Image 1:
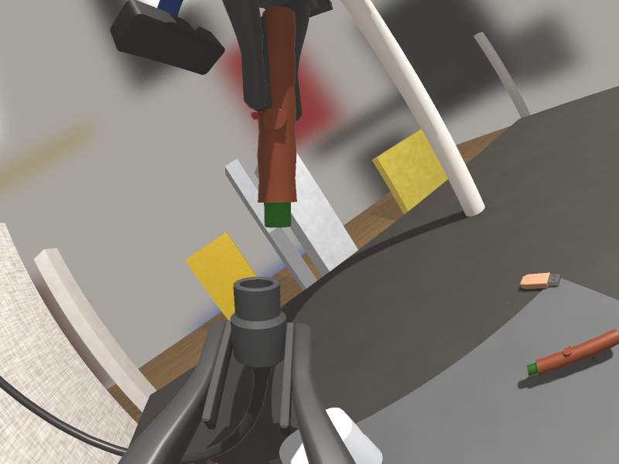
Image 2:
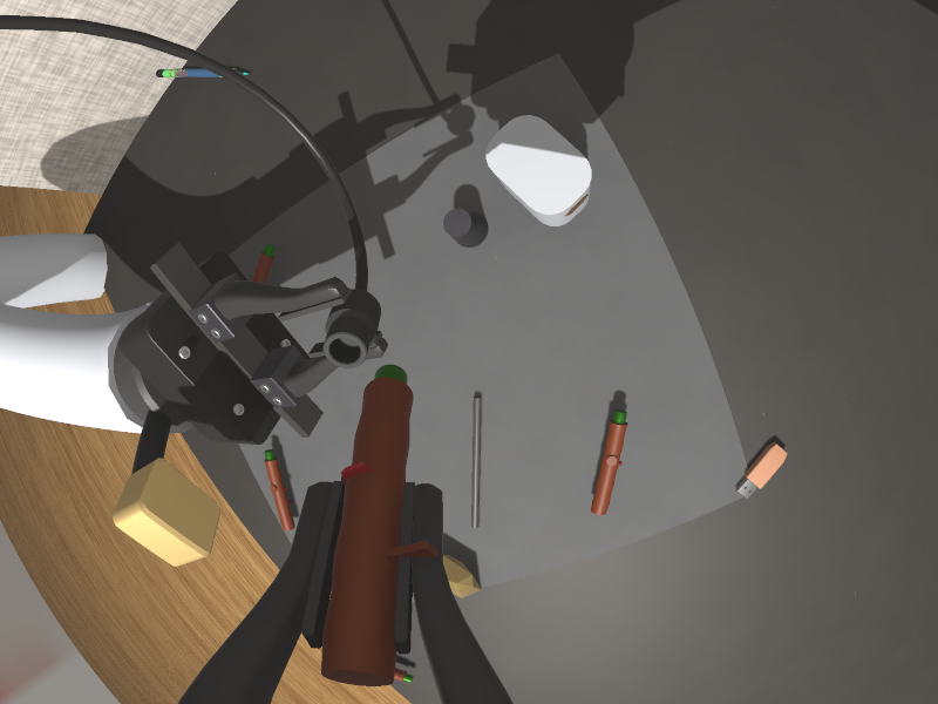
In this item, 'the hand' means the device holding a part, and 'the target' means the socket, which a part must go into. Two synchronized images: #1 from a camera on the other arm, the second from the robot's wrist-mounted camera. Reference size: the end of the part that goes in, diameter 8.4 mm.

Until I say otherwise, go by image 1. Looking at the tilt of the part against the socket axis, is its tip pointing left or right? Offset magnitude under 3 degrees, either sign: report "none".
none

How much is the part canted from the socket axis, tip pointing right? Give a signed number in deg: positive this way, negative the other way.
1

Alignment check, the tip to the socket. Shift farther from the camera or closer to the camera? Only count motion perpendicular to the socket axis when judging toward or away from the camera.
Closer

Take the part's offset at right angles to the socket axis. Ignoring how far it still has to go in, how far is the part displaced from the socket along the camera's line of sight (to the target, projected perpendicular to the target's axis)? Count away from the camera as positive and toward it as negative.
+13.7 mm

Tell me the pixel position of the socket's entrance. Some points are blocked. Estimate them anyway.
[256, 282]

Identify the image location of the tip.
[277, 226]

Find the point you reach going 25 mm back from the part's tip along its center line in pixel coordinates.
[276, 146]

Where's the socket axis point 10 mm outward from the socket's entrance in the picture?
[255, 246]

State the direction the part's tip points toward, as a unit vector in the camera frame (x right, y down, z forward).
[0.01, 0.99, 0.12]

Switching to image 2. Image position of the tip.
[391, 376]

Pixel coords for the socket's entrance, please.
[344, 351]

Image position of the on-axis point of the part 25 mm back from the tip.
[380, 451]

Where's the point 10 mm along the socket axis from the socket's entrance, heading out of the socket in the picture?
[338, 374]

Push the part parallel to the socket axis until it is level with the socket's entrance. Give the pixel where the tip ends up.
[396, 344]

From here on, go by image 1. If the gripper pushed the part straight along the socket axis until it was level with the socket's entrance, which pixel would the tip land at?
[278, 269]
